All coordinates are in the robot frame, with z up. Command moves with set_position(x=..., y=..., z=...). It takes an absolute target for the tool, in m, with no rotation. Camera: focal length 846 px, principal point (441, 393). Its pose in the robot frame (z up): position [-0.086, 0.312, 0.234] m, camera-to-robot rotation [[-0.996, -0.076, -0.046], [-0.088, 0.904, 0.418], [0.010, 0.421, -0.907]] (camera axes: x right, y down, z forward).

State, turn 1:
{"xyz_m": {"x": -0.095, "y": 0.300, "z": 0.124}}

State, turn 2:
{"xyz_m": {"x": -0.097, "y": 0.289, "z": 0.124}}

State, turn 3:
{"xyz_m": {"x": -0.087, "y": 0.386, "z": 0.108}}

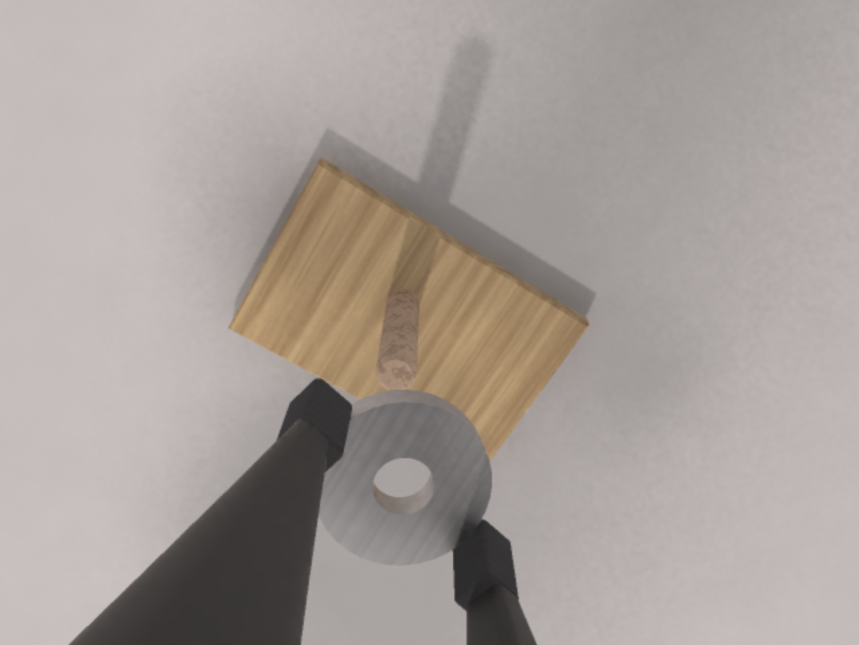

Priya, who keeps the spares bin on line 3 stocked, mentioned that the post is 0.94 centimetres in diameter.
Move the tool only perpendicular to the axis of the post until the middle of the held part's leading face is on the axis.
set_position(x=-0.084, y=0.389, z=0.108)
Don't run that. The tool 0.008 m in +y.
set_position(x=-0.087, y=0.394, z=0.108)
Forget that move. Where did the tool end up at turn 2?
{"x": -0.097, "y": 0.289, "z": 0.124}
